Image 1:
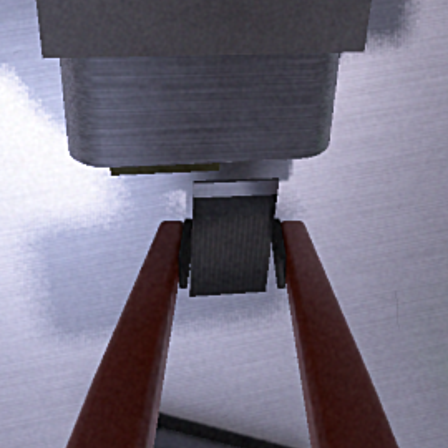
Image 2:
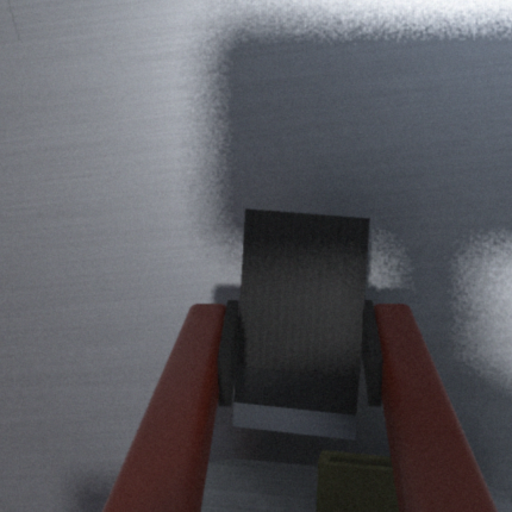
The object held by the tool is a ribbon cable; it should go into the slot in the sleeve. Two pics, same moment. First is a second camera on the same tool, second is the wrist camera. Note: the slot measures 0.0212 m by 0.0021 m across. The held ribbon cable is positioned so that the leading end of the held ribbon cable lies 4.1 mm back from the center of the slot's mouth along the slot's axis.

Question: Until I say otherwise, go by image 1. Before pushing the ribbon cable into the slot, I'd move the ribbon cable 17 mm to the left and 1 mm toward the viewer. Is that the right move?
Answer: No. Swing the ribbon cable's back end 3° toward the viewer, pivoting on its tip. Then make that move, and slide it straight in.
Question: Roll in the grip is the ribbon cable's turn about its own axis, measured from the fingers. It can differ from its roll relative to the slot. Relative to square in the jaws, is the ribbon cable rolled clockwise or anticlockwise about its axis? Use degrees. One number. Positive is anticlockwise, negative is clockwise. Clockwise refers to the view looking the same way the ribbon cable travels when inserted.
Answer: -9
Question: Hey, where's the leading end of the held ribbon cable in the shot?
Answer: (236, 180)
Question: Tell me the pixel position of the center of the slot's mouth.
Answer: (165, 167)
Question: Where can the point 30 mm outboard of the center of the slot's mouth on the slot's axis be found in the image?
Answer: (166, 271)
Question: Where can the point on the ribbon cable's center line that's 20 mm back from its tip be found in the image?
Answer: (231, 246)
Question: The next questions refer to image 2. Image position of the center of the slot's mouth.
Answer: (394, 463)
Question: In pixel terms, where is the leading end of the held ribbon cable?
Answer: (293, 431)
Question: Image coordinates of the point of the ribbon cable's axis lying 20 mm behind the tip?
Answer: (301, 311)
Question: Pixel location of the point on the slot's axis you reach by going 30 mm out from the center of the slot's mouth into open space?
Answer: (403, 282)
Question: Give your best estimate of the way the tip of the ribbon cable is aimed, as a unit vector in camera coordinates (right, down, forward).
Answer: [-0.06, 1.00, 0.07]
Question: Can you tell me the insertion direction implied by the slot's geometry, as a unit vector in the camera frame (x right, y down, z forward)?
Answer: [-0.04, 0.99, 0.12]
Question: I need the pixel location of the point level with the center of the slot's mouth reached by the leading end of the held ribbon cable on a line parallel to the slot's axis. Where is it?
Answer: (292, 456)
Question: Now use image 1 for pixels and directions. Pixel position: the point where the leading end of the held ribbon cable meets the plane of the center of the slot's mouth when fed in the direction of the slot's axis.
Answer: (237, 165)
